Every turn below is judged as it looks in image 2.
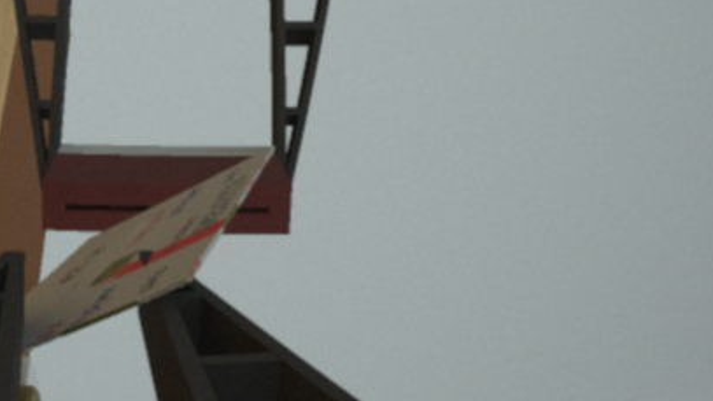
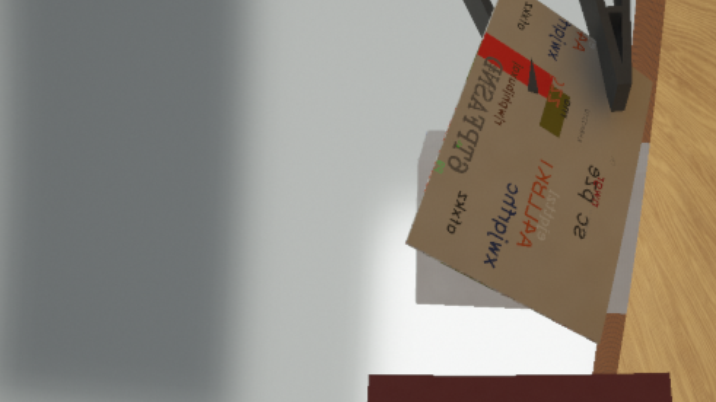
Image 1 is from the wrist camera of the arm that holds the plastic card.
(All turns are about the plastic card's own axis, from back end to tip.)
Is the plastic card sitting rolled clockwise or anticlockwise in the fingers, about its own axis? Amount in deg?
Clockwise, 32 degrees
